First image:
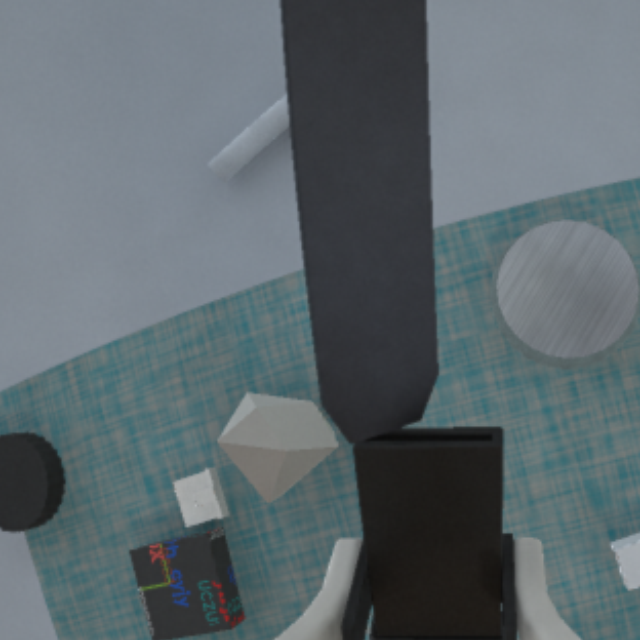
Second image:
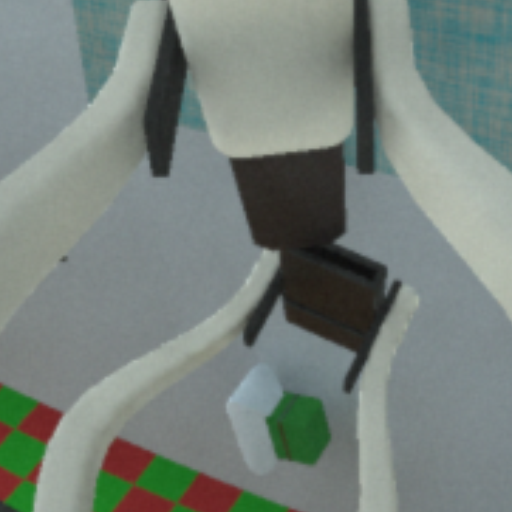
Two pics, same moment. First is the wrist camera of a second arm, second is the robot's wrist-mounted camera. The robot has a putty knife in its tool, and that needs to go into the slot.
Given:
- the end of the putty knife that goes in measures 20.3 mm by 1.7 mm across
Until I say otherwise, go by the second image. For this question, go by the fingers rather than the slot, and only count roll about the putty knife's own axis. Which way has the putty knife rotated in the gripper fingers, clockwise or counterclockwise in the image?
Counterclockwise
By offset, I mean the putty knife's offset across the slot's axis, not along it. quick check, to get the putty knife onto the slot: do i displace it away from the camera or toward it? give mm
toward the camera, 2.4 mm
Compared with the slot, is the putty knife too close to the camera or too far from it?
Too far
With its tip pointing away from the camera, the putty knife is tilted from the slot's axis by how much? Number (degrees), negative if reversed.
1
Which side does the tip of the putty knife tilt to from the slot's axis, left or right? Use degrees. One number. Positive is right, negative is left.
1
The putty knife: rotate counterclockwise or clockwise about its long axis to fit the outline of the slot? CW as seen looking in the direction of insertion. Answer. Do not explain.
Clockwise
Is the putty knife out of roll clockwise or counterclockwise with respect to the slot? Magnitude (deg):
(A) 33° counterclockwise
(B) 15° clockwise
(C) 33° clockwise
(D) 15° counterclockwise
A
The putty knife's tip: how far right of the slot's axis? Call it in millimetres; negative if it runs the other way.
-6.7
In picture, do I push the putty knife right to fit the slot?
Yes
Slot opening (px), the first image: (428,435)
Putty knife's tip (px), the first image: (385,431)
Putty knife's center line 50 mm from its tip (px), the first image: (362,126)
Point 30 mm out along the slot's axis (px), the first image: (420,264)
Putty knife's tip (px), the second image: (301,246)
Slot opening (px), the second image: (332,256)
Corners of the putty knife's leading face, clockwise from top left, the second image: (272,247), (330,240), (330,244), (272,251)
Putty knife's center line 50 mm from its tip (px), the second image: (288,165)
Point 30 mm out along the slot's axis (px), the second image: (330,211)
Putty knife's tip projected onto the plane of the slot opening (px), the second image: (301,248)
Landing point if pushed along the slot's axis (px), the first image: (385,439)
